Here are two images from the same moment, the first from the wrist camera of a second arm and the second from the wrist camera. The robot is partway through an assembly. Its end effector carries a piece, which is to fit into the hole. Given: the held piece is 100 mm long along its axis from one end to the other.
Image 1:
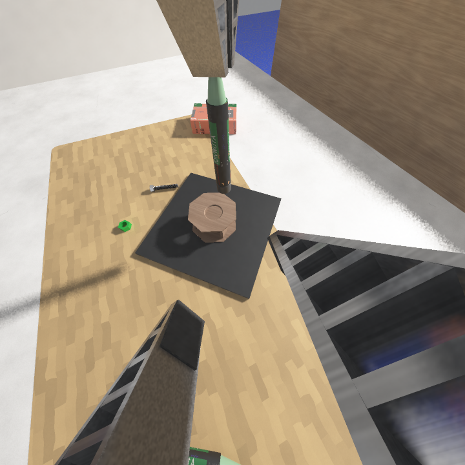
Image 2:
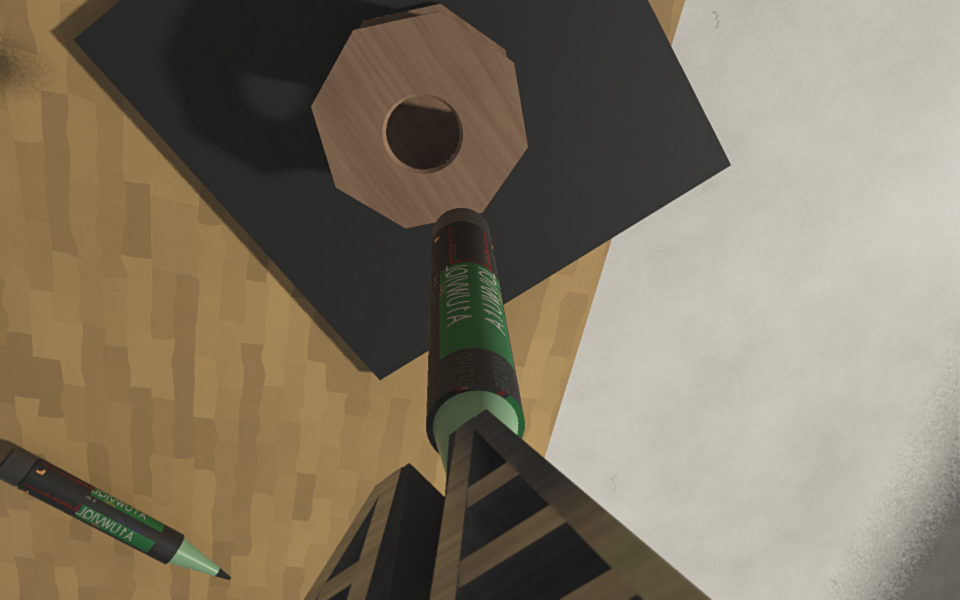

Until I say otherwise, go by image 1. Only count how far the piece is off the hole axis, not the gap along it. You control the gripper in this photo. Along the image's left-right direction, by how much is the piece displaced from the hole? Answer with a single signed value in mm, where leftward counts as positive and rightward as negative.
-13.7 mm

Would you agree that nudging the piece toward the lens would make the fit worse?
Yes

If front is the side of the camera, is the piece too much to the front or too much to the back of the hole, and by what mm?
Too much to the front, 6.6 mm.

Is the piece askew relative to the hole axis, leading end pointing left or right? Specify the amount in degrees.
right, 1 degree

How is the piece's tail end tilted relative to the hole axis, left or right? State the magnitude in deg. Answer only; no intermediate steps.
left, 1 degree

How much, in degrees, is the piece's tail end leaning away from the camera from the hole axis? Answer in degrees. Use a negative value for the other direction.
1
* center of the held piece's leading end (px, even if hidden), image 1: [224, 189]
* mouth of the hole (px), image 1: [213, 211]
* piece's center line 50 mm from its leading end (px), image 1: [220, 138]
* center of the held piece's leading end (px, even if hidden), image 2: [460, 233]
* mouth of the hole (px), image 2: [422, 134]
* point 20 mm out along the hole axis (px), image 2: [421, 154]
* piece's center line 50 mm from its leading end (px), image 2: [469, 340]
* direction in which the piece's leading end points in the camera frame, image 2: [-0.05, -0.43, 0.90]
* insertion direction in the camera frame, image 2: [-0.05, -0.45, 0.89]
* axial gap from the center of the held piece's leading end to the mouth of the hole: 43.1 mm
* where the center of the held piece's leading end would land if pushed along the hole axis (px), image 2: [456, 177]
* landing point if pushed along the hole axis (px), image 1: [225, 215]
